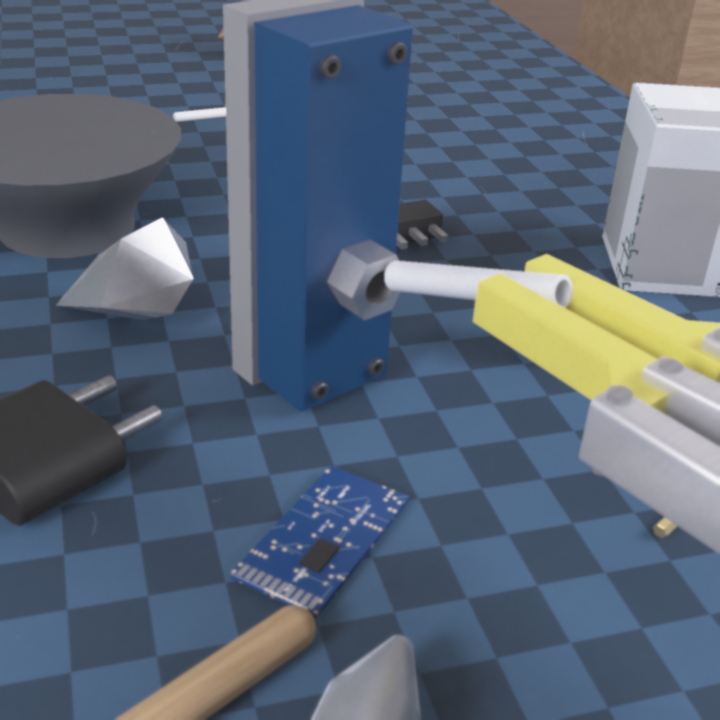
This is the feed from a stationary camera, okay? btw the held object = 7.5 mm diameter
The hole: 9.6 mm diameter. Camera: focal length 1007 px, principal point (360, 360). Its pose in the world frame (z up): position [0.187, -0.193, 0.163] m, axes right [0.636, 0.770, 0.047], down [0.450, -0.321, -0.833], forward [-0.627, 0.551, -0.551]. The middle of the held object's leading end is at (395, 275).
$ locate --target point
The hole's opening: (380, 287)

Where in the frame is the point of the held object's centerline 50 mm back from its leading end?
(560, 292)
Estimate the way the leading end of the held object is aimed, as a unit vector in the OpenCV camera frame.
[-0.68, -0.13, 0.72]
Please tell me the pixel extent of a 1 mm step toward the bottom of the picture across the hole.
4.0
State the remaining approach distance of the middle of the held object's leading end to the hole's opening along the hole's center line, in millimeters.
1 mm
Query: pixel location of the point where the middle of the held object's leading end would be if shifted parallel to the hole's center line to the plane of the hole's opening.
(391, 273)
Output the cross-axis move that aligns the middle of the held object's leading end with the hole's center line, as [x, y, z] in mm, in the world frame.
[0.0, -3.6, -2.9]
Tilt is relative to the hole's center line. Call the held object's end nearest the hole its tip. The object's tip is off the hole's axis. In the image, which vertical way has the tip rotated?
Down
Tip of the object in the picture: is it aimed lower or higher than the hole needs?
lower
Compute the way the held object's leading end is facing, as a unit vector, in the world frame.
[-0.94, -0.09, -0.32]
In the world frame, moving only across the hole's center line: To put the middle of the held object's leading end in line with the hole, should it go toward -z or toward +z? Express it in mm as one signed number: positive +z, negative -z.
-3
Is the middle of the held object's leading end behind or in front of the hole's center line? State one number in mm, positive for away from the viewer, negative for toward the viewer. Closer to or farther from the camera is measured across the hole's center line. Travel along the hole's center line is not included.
+1
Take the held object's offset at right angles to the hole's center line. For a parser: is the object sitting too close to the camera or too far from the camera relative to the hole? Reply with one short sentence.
It is too far from the camera.
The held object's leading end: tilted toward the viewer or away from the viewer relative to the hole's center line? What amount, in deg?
away, 8°
